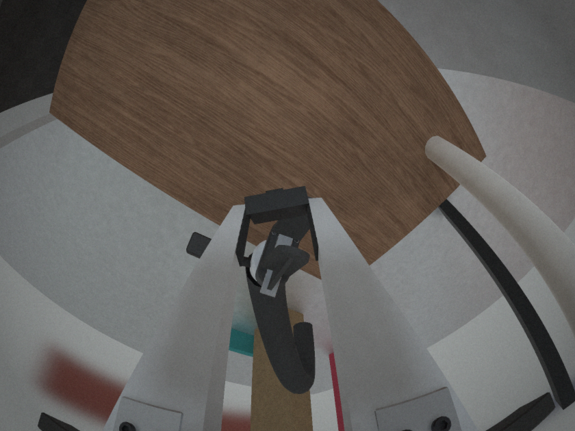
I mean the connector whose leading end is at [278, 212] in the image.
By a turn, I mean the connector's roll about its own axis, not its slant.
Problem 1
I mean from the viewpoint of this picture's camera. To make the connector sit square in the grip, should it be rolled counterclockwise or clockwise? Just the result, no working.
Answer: clockwise
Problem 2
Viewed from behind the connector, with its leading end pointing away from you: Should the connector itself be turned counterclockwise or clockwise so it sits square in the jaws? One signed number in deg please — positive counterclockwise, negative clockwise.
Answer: -6
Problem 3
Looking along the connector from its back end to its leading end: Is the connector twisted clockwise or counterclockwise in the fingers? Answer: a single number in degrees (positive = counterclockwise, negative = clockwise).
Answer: +6
